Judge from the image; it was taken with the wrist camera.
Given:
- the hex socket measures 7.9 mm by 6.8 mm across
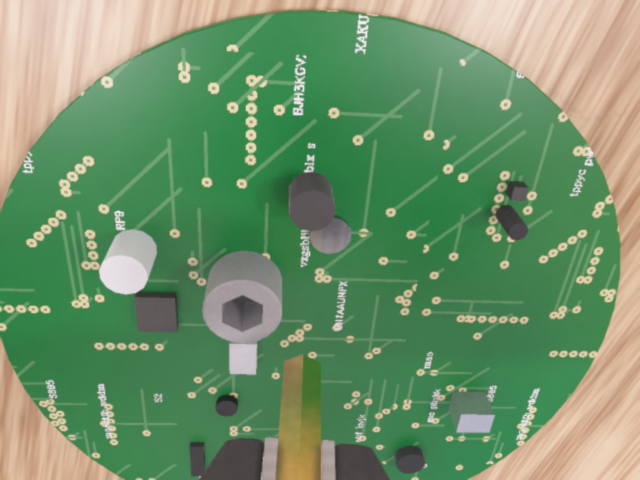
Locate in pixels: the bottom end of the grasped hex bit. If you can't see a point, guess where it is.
[301, 368]

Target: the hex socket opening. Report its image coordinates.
[242, 313]

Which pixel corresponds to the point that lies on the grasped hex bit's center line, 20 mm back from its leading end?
[298, 472]

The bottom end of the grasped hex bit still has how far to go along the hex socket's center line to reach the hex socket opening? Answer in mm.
6.5 mm

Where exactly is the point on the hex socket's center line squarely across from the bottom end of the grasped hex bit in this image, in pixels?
[240, 339]

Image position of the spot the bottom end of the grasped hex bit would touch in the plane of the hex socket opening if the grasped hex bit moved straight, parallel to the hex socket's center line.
[300, 342]

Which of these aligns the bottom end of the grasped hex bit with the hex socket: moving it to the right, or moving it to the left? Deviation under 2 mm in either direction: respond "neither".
Left

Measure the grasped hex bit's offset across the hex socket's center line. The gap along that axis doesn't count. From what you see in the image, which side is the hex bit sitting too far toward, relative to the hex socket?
The right

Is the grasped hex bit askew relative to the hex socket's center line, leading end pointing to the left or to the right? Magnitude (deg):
Right, 3°

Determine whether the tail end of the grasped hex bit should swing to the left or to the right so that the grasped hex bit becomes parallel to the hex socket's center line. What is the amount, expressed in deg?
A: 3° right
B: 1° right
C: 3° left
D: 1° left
A

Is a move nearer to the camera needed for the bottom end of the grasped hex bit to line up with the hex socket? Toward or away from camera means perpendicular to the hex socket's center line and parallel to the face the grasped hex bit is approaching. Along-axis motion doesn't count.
Yes

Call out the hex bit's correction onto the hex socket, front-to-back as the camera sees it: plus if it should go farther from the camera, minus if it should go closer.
-6.1 mm

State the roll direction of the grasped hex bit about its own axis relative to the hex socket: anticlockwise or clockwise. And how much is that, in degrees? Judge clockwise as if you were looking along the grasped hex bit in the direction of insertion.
0°

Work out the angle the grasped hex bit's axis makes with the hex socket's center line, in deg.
3°
